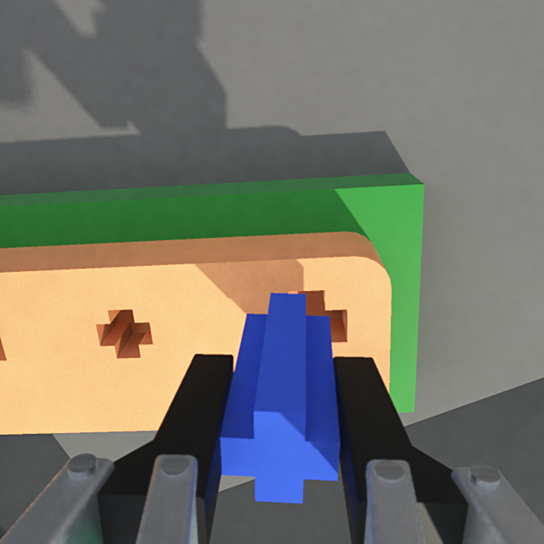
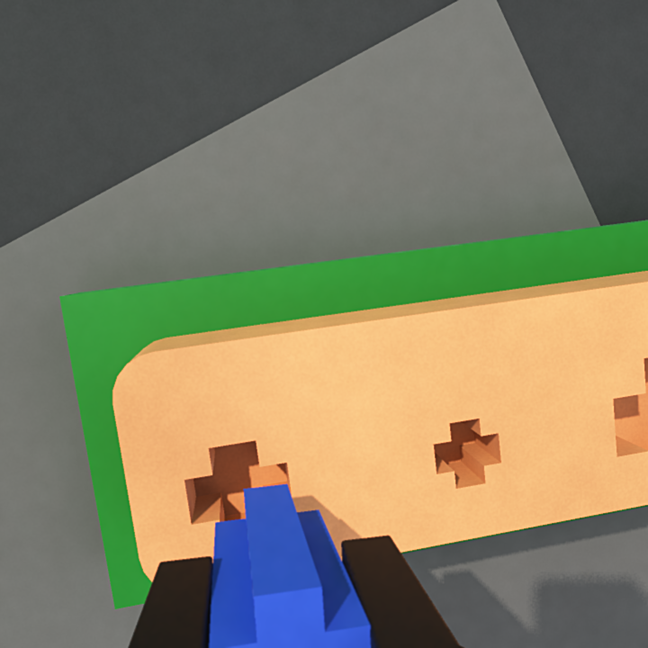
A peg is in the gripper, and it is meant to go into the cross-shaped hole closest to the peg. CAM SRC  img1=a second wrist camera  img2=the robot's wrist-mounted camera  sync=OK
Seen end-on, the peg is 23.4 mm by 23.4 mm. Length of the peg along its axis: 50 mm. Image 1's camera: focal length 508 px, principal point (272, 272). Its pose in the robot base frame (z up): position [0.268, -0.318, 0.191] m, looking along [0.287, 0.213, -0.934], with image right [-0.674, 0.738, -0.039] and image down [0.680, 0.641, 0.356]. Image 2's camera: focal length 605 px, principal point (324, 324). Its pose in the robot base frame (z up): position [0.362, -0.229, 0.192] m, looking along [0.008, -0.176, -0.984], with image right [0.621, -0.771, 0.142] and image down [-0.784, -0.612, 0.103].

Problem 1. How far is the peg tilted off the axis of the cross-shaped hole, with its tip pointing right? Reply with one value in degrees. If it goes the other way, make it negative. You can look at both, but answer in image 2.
-1

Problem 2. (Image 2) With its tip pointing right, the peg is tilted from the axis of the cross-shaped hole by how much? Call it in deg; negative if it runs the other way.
-1

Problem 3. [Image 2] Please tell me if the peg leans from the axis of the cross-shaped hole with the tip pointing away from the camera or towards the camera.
away

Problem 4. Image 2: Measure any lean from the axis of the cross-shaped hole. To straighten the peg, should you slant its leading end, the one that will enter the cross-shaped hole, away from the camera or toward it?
toward

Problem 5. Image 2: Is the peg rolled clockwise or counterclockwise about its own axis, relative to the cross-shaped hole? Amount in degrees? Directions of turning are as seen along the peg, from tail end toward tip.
clockwise, 4°

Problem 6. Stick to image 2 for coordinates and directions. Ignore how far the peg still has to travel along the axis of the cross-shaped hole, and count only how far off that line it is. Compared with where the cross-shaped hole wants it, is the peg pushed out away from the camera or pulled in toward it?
Pushed out

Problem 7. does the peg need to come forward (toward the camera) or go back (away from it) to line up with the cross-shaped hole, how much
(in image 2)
forward, 6 mm

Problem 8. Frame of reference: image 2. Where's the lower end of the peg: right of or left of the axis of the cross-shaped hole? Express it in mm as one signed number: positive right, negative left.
6

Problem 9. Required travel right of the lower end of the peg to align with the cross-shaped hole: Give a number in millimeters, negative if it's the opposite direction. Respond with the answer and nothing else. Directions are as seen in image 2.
-6
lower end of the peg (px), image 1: (287, 329)
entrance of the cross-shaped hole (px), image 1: (307, 327)
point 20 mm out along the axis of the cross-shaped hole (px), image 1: (309, 360)
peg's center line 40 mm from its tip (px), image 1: (281, 425)
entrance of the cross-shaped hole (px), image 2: (239, 493)
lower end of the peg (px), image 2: (269, 537)
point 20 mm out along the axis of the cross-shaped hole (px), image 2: (240, 529)
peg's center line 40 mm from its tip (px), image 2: (286, 633)
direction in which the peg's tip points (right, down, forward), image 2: [-0.16, -0.04, 0.99]
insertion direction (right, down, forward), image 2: [-0.14, -0.10, 0.98]
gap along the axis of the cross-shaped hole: 13 mm
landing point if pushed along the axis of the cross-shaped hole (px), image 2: (266, 513)
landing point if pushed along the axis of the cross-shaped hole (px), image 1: (288, 310)
